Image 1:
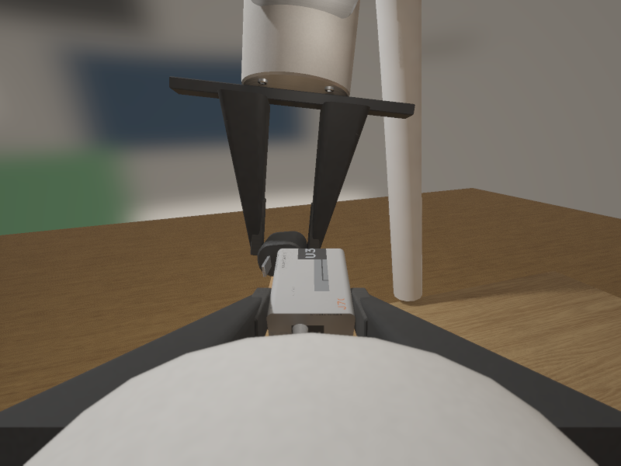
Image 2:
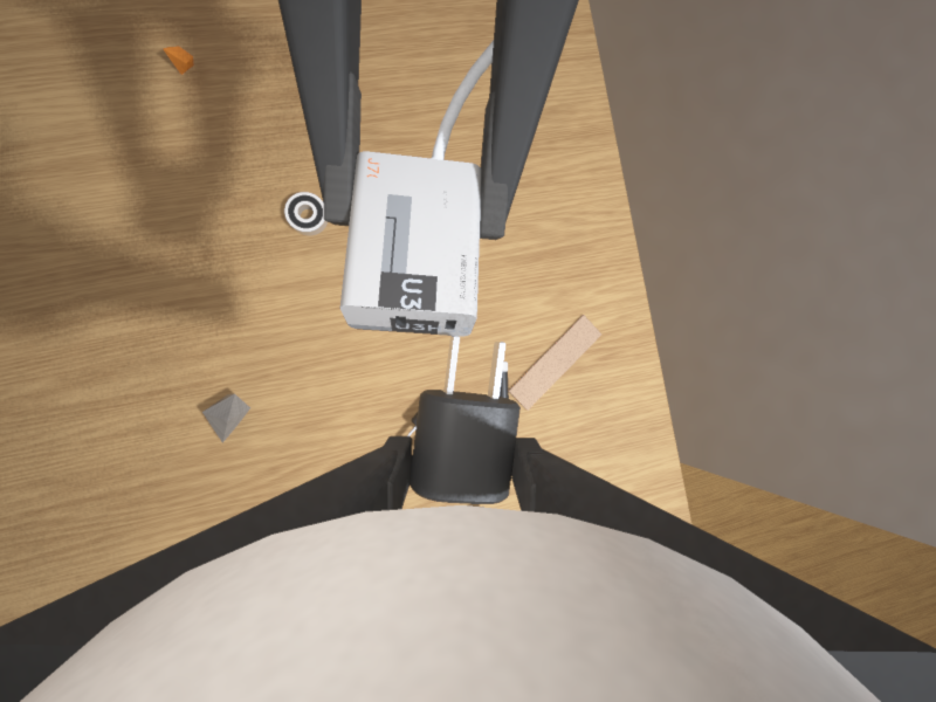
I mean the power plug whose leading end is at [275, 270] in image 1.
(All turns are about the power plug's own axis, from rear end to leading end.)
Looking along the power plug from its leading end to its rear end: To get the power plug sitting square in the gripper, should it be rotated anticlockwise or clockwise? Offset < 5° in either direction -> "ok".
Clockwise

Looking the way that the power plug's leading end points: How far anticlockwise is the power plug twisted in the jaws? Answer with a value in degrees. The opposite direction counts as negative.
-11
